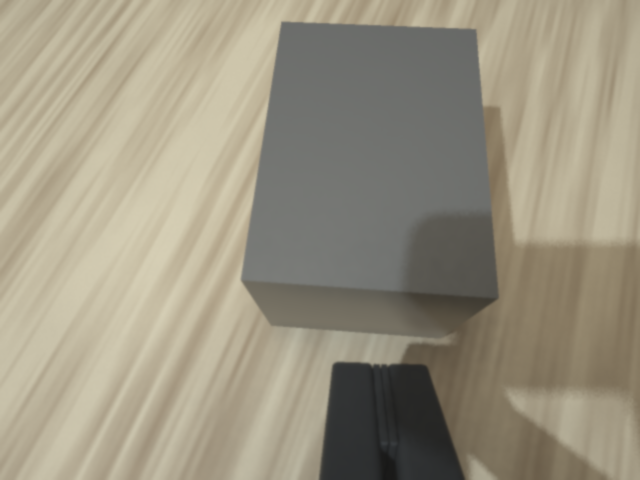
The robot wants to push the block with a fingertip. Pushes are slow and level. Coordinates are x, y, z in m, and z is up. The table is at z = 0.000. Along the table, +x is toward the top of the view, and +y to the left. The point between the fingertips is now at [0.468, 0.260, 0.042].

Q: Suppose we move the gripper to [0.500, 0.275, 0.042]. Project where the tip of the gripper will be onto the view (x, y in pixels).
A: [308, 249]

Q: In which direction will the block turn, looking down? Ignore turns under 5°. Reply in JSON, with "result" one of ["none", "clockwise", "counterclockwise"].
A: {"result": "clockwise"}
